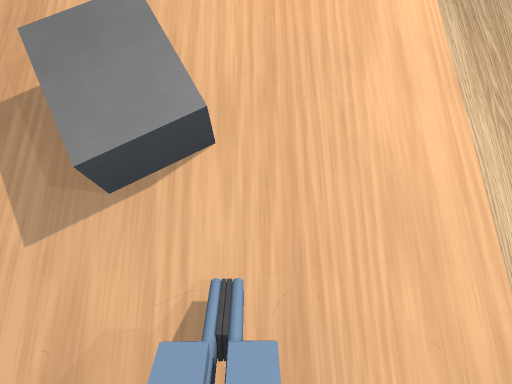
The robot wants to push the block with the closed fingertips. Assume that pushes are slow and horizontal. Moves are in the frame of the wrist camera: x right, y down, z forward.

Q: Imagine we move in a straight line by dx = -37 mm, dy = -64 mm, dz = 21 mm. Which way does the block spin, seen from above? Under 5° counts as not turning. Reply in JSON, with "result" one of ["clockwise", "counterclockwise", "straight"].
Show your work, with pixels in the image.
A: The push goes from [227, 291] to [152, 143].
In the image, it goes mostly up.
The center of mass is at [122, 89]. Projected to the push's height, it's at [130, 102].
The push's line passes through the center of mass.
Pushing up, through the center of mass, slides it with almost no turn.
Answer: {"result": "straight"}

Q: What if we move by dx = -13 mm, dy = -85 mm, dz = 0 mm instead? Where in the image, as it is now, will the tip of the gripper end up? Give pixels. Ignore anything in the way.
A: [195, 82]
